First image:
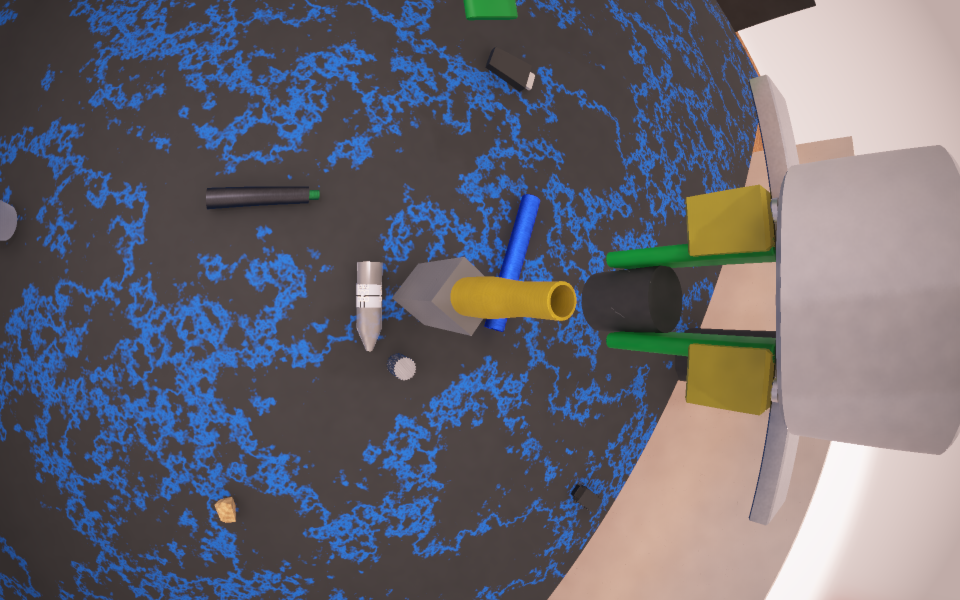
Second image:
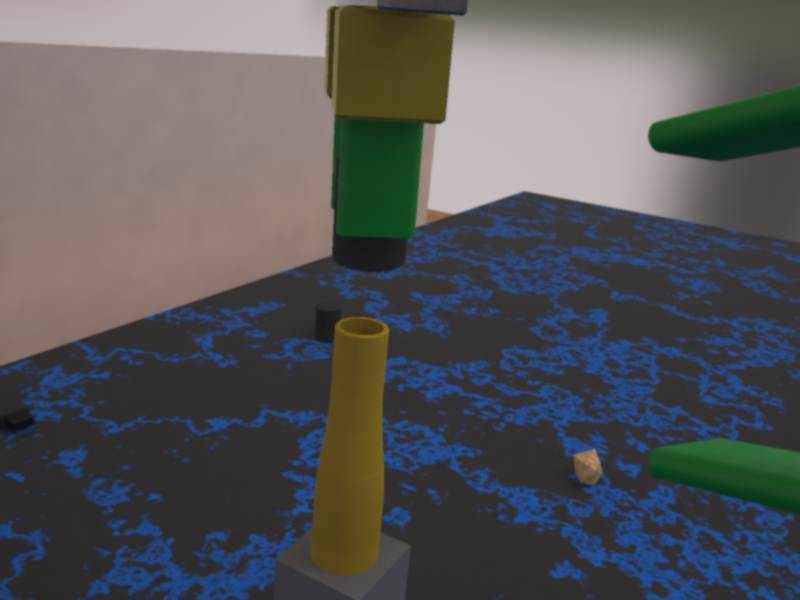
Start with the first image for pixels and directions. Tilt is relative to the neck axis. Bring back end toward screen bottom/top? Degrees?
Toward screen bottom, 4°

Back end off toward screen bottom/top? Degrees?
Toward screen top, 4°
